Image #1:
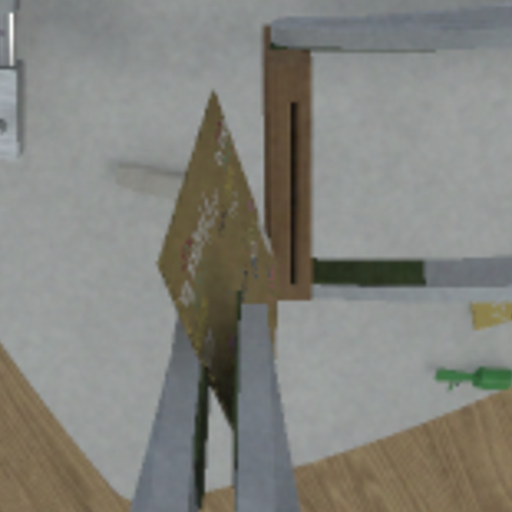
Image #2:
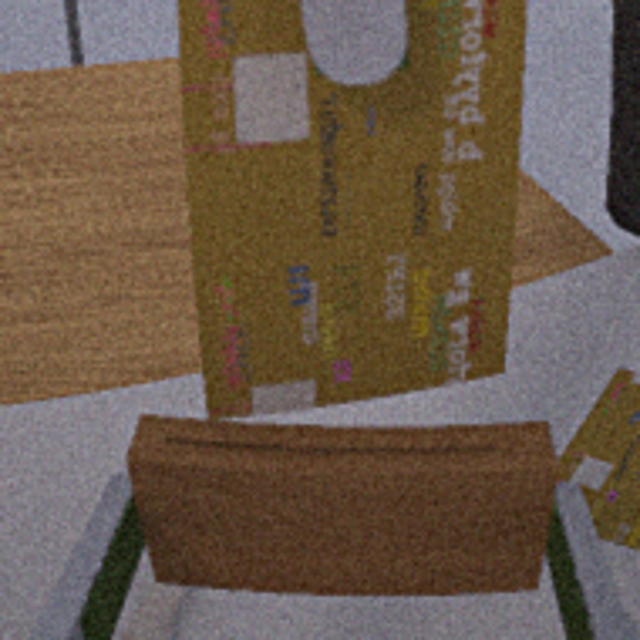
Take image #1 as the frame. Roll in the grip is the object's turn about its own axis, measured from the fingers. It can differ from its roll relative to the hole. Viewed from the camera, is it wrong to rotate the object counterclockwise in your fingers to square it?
Yes
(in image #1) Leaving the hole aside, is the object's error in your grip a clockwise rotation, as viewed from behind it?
No
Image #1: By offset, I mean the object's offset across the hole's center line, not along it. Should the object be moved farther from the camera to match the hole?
Yes
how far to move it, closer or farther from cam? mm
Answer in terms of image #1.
farther, 5 mm
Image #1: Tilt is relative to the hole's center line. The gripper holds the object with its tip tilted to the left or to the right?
The tip is tilted to the right.
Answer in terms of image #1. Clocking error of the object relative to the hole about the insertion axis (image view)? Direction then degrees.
CCW 17 deg
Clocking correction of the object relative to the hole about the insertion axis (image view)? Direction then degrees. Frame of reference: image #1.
CW 17 deg
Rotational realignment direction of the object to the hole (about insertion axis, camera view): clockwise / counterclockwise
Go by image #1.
clockwise
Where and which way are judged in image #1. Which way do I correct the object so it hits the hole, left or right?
right
